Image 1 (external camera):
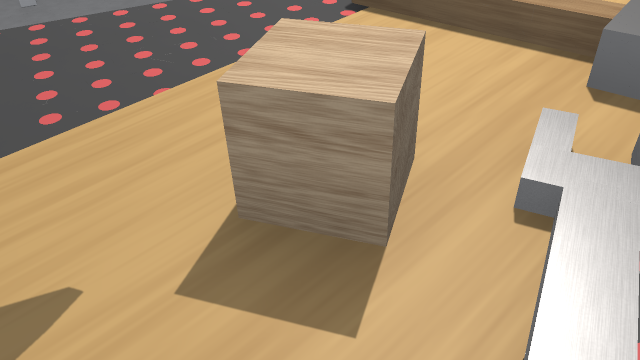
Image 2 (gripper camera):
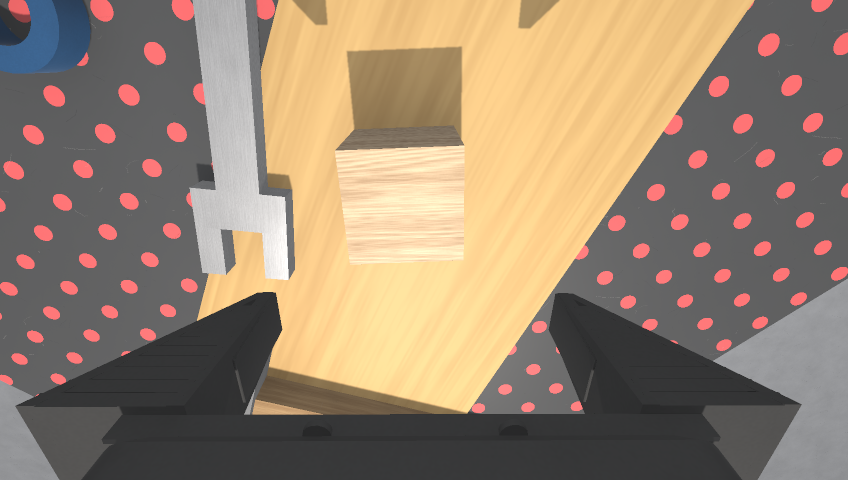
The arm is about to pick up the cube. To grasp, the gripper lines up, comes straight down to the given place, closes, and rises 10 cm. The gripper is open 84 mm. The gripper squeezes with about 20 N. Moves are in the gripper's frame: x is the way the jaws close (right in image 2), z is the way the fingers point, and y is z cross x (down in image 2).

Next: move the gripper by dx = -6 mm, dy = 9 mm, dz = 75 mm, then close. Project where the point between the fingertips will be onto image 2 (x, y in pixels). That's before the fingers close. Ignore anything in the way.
[404, 236]

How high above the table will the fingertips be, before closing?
54 mm

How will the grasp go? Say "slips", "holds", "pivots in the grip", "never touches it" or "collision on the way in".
holds

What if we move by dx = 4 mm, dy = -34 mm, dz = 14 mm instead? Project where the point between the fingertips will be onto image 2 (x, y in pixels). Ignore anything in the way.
[431, 190]

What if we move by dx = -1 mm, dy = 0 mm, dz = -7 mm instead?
[413, 324]

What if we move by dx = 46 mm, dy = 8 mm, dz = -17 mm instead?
[579, 372]
